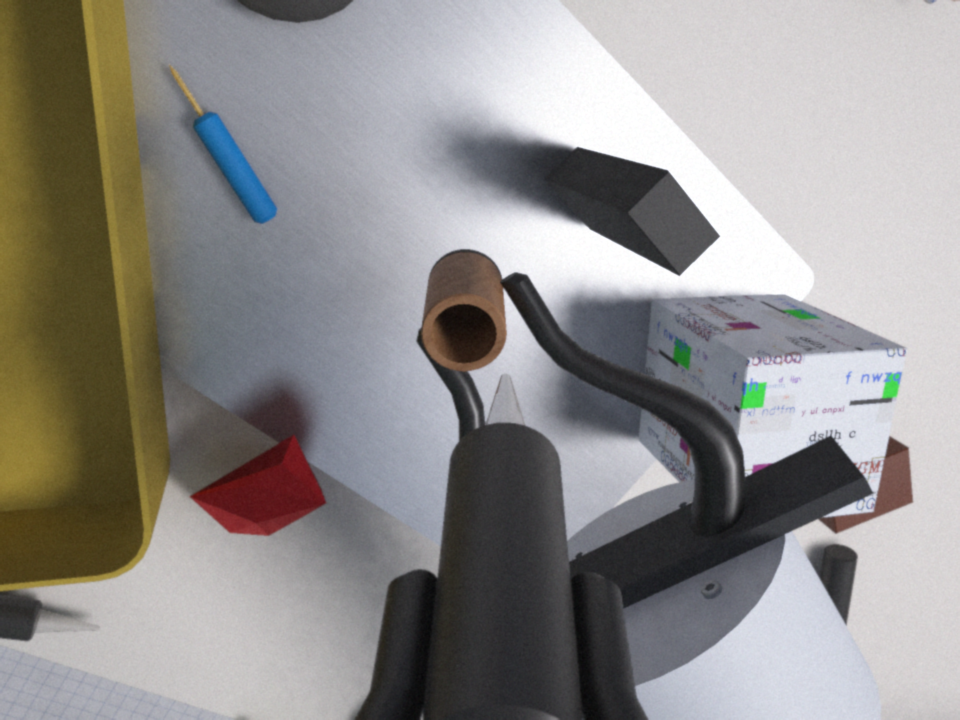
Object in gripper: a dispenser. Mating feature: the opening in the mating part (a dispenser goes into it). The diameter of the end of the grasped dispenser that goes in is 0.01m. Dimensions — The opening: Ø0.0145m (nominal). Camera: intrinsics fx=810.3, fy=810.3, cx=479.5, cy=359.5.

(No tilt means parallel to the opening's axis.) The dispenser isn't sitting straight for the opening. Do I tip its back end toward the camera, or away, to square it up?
Toward
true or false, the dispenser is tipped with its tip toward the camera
true
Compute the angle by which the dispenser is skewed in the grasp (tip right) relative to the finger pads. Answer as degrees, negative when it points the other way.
0
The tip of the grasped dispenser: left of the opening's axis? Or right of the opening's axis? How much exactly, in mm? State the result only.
8.3 mm right
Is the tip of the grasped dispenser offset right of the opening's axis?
yes
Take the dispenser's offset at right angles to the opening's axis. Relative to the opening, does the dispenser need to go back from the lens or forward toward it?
Back from the lens, 4.5 mm.
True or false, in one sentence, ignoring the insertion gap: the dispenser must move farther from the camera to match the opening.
True, it must move farther from the camera.
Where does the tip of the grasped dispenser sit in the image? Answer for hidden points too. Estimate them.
(505, 378)
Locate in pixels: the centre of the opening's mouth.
(463, 334)
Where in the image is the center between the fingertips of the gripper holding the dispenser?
(503, 583)
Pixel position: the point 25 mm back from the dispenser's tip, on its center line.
(504, 461)
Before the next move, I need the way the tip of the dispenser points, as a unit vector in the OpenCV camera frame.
[0.03, -0.51, 0.86]
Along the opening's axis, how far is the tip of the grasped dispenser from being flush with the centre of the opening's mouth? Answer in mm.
29.2 mm
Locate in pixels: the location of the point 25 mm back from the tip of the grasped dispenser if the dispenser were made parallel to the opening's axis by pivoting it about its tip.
(510, 452)
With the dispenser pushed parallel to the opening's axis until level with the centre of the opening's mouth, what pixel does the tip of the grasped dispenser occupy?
(501, 314)
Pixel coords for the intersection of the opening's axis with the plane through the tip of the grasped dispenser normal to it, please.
(461, 400)
